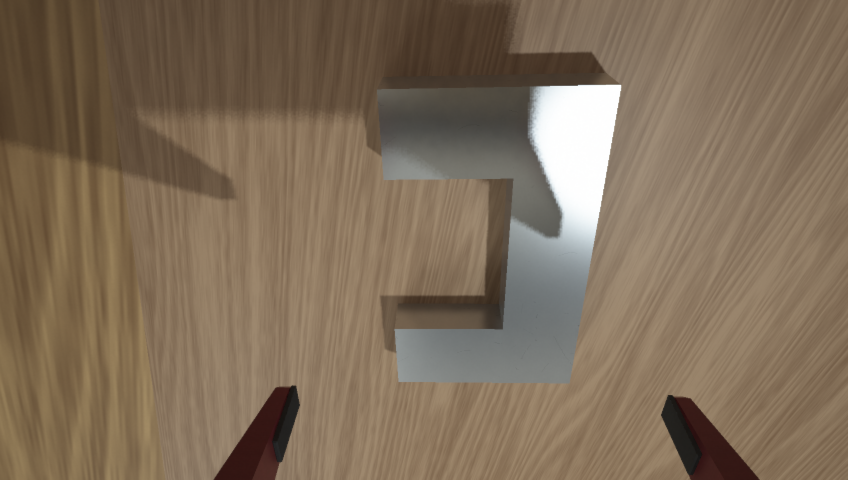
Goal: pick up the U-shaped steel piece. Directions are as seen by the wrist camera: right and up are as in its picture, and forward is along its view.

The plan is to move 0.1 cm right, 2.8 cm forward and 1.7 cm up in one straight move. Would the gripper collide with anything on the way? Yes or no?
No

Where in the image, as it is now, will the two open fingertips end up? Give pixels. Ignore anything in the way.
(324, 314) and (624, 320)

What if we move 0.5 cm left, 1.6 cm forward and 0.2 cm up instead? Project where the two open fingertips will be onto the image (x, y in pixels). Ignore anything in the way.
(296, 371) and (619, 379)

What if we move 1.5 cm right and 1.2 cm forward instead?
(362, 381) and (697, 390)
